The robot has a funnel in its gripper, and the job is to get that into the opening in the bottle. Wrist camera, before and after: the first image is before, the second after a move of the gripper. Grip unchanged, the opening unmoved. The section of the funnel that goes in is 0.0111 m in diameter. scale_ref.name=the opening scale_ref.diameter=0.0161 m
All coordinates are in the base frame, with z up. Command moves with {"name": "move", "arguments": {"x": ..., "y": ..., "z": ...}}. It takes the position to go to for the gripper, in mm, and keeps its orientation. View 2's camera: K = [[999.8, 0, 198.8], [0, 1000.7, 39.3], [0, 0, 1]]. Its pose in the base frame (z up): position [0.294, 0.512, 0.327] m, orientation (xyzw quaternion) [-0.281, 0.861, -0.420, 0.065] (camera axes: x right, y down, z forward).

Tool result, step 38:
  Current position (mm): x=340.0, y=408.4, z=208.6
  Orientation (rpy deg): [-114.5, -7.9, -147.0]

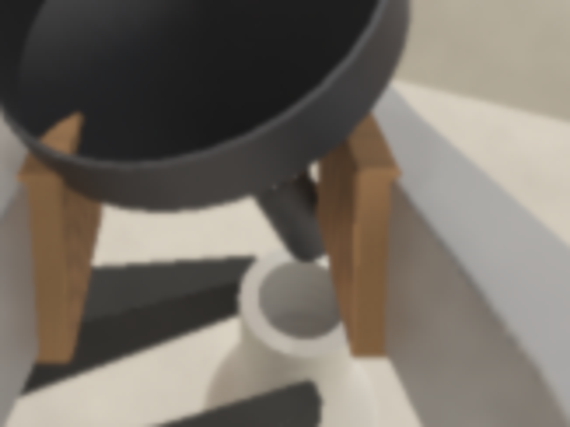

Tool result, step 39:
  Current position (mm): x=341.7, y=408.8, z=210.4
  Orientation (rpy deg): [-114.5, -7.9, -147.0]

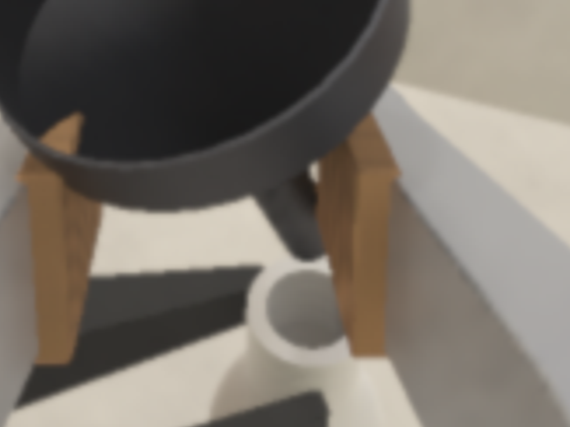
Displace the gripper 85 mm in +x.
{"name": "move", "arguments": {"x": 426.7, "y": 408.8, "z": 210.4}}
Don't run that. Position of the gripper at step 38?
x=340.0, y=408.4, z=208.6
